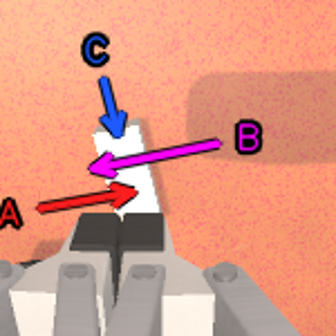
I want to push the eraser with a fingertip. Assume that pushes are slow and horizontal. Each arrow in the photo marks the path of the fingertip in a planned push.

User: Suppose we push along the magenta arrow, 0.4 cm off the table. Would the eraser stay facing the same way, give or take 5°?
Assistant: No
